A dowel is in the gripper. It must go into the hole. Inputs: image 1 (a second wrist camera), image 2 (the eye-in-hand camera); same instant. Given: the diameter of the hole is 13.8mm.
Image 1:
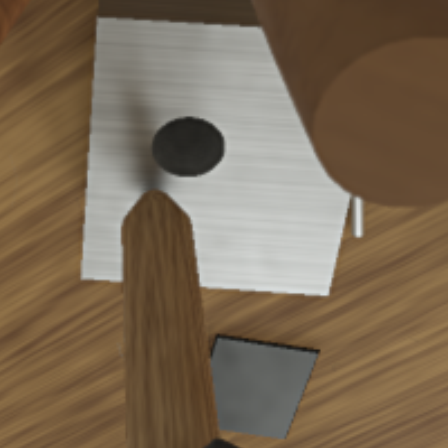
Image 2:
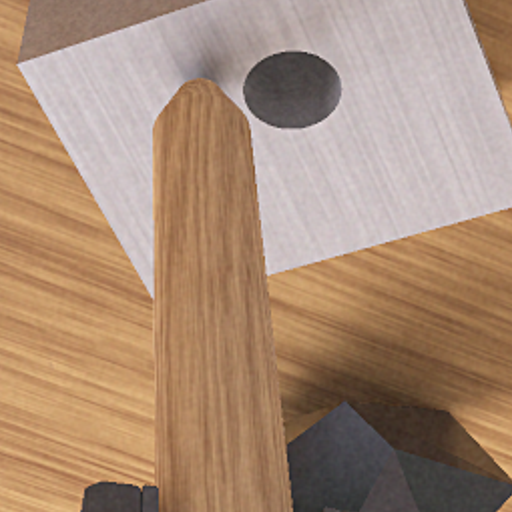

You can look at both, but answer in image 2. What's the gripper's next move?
Shift the dowel 12.9 mm to the right and 1.4 mm away from the viewer. Then push it straight in.
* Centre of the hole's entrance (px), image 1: (188, 147)
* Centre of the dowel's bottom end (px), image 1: (154, 202)
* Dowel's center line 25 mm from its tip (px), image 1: (161, 295)
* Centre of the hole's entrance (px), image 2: (292, 90)
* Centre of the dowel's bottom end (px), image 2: (199, 95)
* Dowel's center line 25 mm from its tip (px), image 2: (207, 227)
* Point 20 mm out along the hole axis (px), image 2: (303, 190)
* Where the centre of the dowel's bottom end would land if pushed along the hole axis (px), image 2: (199, 87)
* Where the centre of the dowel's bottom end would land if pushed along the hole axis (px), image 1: (154, 196)
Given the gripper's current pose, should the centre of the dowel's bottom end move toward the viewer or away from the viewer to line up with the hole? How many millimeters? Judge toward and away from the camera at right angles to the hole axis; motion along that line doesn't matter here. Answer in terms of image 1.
11.0 mm toward
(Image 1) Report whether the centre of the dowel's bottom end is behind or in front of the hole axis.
Behind
